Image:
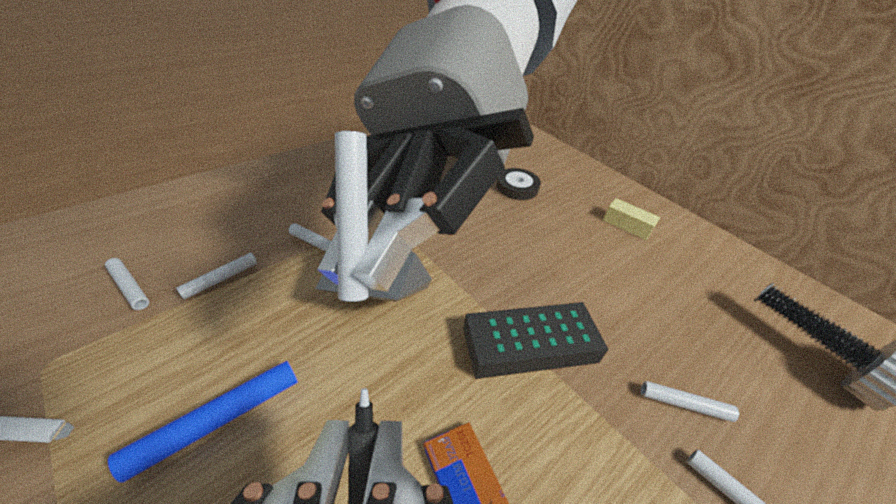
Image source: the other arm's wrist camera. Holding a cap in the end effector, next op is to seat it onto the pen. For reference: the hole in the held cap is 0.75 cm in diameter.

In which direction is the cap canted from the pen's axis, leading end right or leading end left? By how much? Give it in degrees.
1° right

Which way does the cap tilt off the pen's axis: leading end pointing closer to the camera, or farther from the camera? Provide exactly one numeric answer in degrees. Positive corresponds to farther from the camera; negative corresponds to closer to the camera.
4
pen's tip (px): [364, 389]
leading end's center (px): [353, 297]
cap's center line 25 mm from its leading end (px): [352, 224]
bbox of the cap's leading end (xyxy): [338, 294, 368, 301]
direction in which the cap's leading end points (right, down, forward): [-0.01, 0.99, 0.12]
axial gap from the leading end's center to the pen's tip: 32.0 mm
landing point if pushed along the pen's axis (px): [353, 389]
